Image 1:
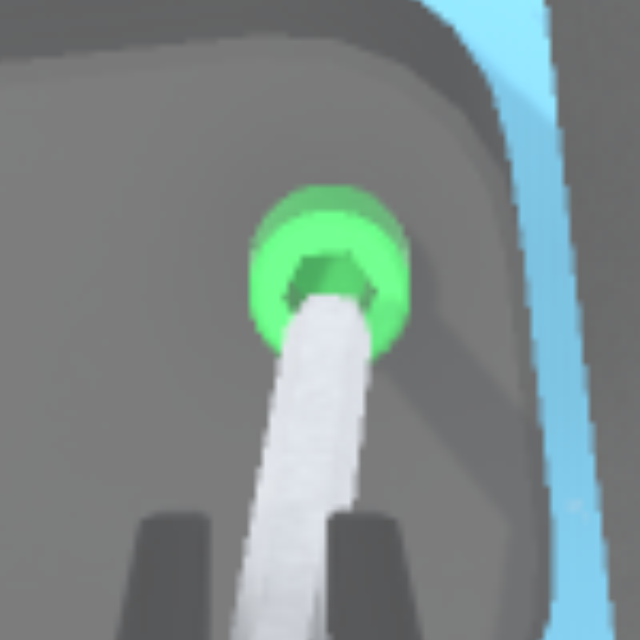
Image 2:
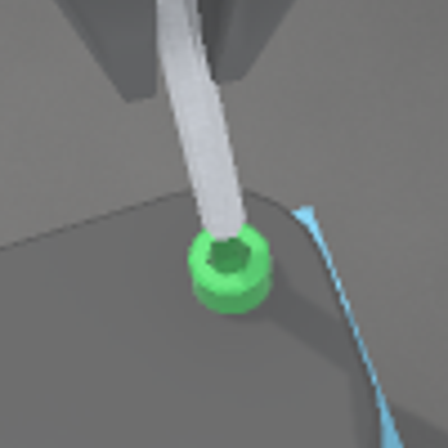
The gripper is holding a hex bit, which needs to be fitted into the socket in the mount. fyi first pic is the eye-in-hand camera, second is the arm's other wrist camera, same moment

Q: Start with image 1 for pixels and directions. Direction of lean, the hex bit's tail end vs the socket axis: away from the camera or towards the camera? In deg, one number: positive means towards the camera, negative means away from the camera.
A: 0

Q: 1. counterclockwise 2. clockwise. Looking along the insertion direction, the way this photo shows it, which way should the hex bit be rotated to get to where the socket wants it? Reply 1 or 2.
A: 1

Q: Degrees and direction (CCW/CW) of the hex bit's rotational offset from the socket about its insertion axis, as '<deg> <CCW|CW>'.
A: 12 CW

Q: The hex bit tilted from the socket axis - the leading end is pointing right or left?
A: Right

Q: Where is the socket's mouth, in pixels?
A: [329, 294]

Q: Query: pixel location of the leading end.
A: [329, 330]

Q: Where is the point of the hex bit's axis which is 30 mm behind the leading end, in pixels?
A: [289, 597]

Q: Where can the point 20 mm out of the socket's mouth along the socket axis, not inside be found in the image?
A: [328, 448]

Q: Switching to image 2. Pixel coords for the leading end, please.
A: [224, 223]

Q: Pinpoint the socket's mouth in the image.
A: [229, 255]

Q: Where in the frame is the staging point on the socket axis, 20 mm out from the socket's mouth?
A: [214, 145]

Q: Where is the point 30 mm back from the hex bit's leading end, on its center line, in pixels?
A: [183, 48]

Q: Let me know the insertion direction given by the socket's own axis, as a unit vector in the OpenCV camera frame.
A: [0.03, 0.44, 0.90]

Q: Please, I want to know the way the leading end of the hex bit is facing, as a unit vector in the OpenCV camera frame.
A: [0.07, 0.42, 0.90]

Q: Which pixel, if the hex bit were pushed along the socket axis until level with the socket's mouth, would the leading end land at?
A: [228, 253]

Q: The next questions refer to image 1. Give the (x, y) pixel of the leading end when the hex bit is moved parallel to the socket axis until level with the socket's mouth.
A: [329, 289]
